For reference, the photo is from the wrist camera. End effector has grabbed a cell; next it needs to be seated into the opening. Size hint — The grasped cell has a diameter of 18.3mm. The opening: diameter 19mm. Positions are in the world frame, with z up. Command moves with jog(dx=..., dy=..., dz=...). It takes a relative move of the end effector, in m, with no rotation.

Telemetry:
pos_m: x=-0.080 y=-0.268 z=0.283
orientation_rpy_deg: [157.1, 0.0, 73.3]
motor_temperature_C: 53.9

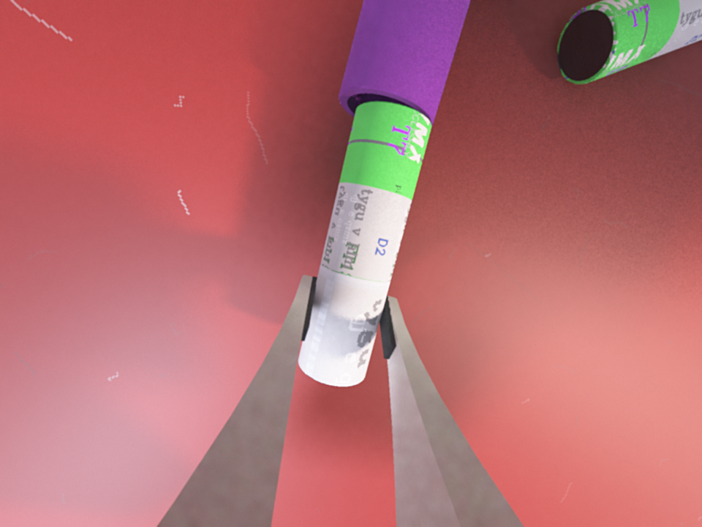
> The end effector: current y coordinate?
-0.268
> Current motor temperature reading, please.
53.9 C
